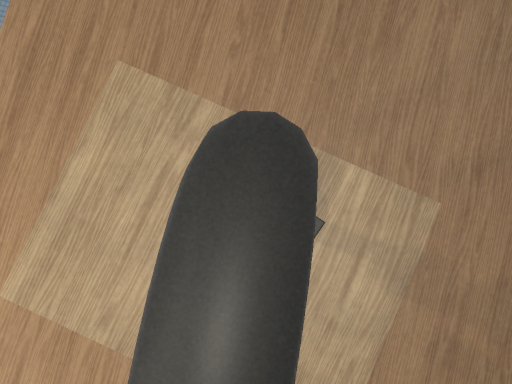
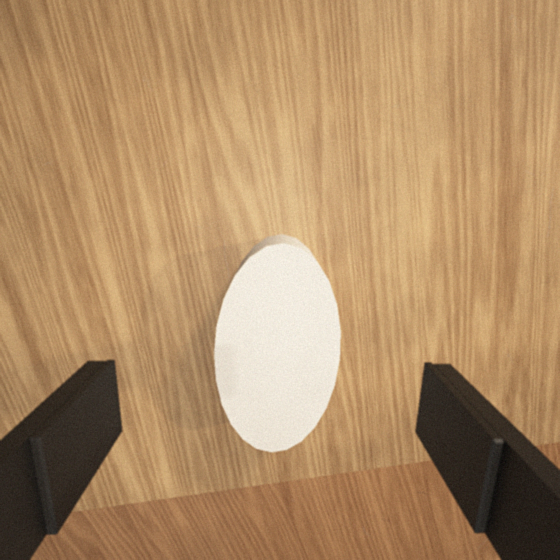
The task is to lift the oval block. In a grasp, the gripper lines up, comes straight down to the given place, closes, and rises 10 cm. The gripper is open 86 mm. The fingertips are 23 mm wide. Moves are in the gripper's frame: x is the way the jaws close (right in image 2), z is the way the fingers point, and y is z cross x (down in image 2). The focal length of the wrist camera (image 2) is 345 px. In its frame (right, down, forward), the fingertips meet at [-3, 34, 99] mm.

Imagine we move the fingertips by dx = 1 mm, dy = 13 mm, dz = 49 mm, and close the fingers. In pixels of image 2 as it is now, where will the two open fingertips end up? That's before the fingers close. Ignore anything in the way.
[173, 357] and [372, 359]

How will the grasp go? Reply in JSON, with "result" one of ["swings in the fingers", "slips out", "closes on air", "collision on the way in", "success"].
{"result": "success"}
